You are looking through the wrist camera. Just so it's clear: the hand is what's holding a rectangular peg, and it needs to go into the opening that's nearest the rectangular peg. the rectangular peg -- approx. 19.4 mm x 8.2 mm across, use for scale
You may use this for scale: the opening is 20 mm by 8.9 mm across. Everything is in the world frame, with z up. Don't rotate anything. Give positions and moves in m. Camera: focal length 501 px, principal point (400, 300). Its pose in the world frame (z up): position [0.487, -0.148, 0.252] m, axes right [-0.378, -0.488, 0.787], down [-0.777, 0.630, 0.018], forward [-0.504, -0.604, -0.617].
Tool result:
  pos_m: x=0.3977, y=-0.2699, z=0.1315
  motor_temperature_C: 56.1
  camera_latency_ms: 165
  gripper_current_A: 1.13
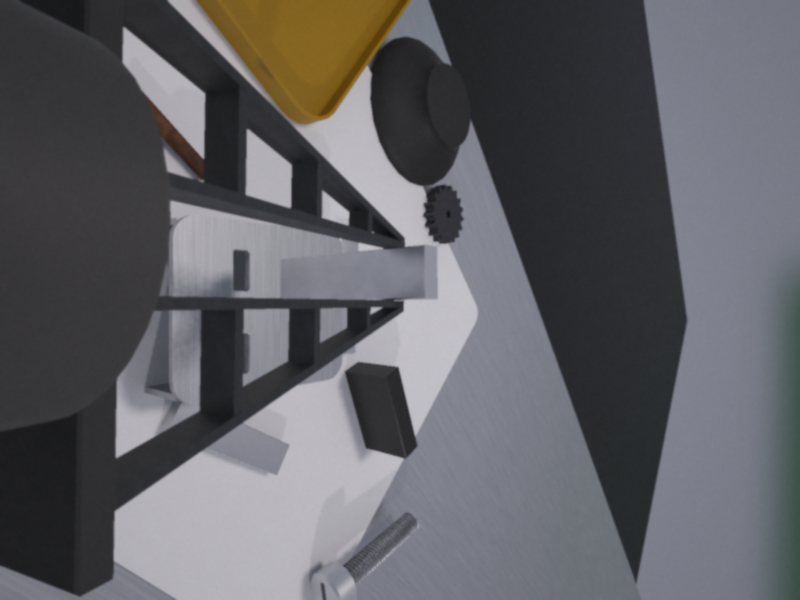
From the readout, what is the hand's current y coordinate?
-0.2699
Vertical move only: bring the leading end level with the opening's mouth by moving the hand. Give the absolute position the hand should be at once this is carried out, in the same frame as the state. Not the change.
x=0.3977, y=-0.2699, z=0.0958
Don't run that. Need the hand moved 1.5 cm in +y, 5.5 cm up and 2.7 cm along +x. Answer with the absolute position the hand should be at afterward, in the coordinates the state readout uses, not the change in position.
x=0.4247, y=-0.2549, z=0.1865
